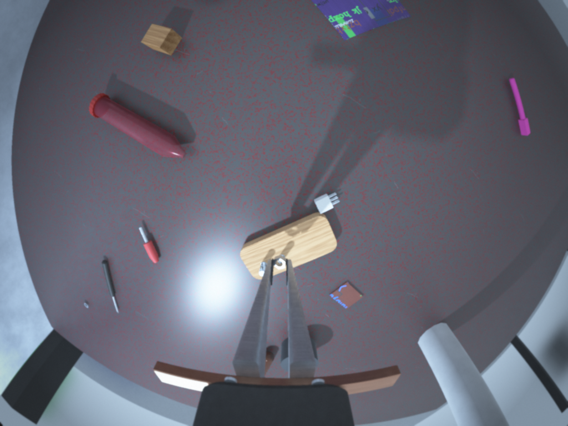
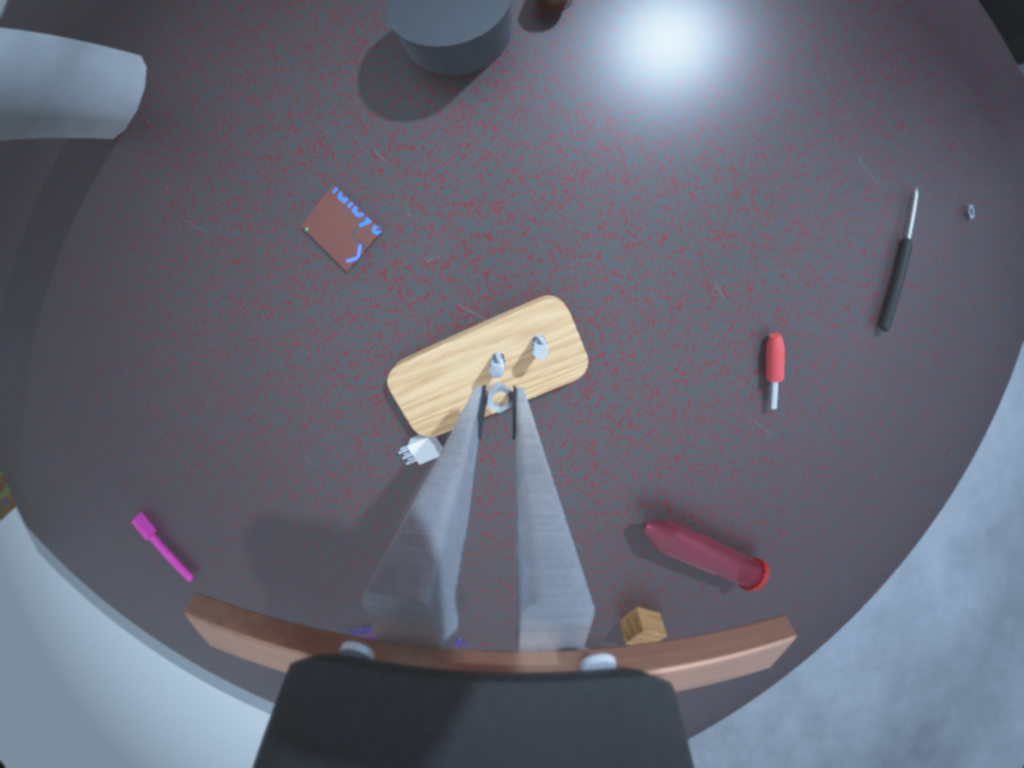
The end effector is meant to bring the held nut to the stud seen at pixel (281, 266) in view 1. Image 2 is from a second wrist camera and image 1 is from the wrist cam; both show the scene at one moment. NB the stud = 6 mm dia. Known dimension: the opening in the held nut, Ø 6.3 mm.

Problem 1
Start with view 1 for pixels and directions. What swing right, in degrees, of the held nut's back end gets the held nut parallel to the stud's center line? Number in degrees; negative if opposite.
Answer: 15
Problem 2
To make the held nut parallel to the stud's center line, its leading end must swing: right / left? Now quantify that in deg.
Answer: left, 15°
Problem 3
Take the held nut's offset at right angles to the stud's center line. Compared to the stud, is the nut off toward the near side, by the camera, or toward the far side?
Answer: Toward the near side, 8.1 mm.
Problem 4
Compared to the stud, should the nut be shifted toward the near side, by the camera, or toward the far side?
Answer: Toward the far side, 8.1 mm.
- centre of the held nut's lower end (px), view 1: (280, 260)
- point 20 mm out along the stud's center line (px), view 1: (281, 280)
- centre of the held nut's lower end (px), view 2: (497, 394)
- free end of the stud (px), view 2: (496, 371)
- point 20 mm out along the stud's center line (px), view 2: (494, 392)
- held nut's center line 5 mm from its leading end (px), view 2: (500, 399)
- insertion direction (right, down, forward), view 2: [0.00, -0.38, 0.93]
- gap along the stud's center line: 3.7 mm
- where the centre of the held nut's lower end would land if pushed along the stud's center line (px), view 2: (497, 390)
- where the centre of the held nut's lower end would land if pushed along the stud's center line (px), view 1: (280, 258)
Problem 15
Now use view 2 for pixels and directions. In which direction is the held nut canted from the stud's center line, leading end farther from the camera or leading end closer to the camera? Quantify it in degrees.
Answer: farther, 4°
